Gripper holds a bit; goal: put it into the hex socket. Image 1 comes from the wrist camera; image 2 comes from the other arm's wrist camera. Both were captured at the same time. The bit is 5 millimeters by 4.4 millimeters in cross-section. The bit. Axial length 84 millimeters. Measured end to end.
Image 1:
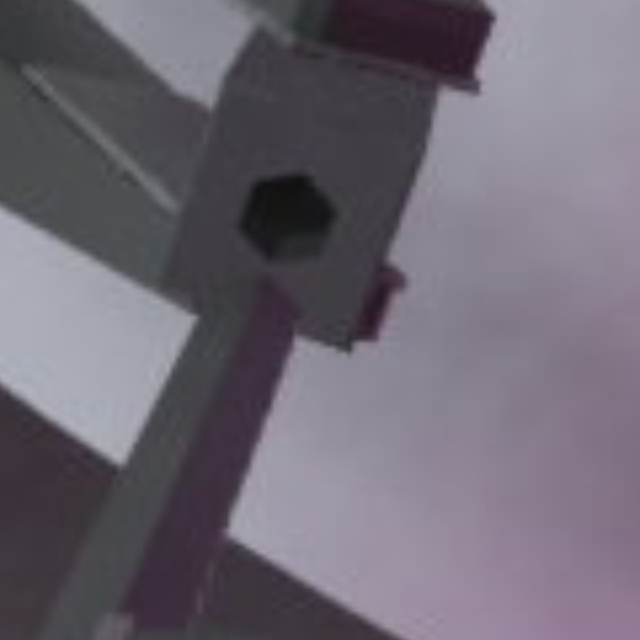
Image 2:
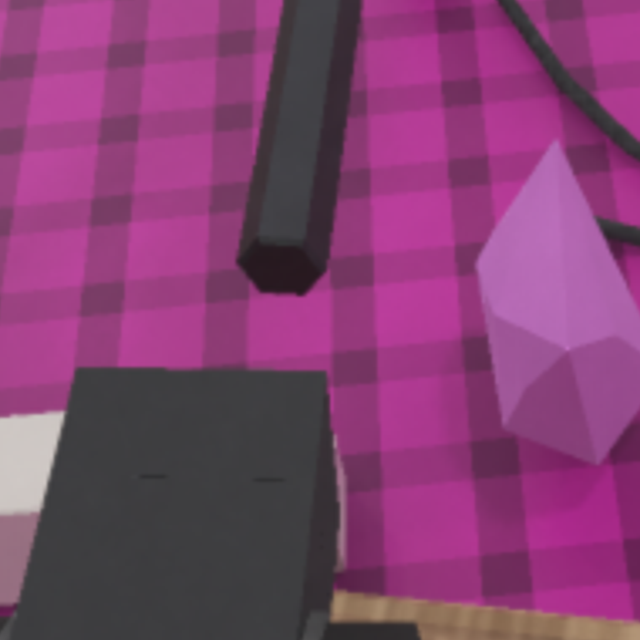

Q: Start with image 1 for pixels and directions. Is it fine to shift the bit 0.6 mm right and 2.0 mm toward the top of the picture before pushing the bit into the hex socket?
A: Not yet. Twist the bit 4° clockwise, as seen from its rear end. Then make that move, and guide it straight in.
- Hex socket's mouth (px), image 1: [287, 218]
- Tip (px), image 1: [252, 318]
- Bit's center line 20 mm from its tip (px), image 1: [195, 452]
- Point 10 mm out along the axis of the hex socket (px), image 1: [268, 266]
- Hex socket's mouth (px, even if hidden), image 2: [215, 439]
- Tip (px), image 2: [281, 270]
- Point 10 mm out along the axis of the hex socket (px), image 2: [238, 298]
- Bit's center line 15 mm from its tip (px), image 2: [307, 98]
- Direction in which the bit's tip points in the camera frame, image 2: [-0.01, 0.74, -0.68]
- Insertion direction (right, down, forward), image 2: [0.00, 0.73, -0.68]
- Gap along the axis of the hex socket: 12.4 mm
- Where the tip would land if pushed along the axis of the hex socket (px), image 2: [256, 442]
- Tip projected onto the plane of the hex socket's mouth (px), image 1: [278, 255]
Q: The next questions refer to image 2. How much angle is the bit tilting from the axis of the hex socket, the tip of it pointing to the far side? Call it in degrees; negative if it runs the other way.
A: 0
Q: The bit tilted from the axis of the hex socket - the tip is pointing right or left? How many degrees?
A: 0°
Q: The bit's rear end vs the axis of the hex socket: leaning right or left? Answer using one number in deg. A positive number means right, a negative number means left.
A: 0
